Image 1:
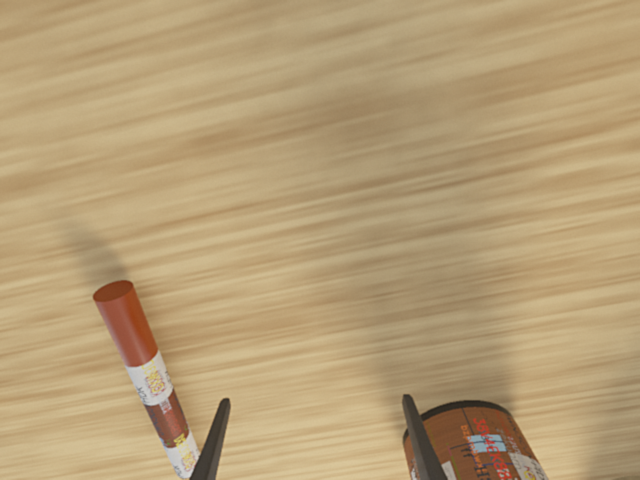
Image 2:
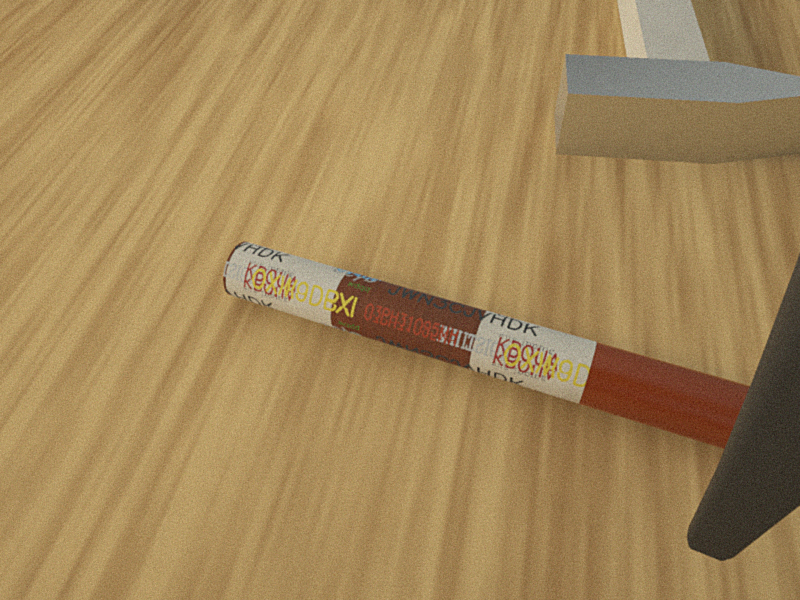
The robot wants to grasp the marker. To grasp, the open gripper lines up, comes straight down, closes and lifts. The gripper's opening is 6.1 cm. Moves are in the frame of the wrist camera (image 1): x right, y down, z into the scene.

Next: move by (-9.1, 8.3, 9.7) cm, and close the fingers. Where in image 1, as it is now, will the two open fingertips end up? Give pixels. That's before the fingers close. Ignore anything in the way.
(130, 456) and (225, 454)

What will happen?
It's held firmly, and lifts cleanly.
